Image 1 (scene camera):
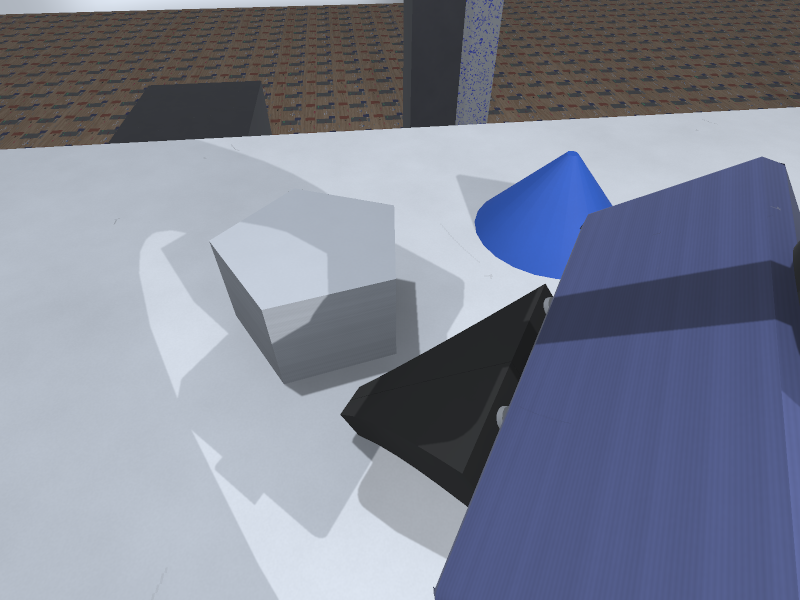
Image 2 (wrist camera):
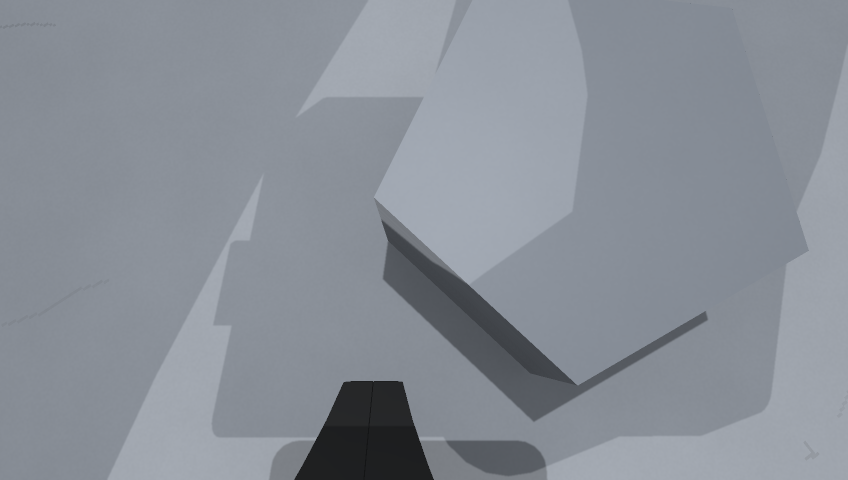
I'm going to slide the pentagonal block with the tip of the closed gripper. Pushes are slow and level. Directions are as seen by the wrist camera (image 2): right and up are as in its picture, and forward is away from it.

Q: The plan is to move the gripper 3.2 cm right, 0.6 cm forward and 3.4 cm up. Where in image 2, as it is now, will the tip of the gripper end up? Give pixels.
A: (521, 231)

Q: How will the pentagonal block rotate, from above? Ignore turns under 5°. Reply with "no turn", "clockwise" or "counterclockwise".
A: no turn

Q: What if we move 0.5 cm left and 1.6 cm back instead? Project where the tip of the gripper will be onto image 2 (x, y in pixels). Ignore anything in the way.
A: (340, 416)

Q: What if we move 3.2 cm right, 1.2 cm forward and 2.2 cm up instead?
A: (519, 285)
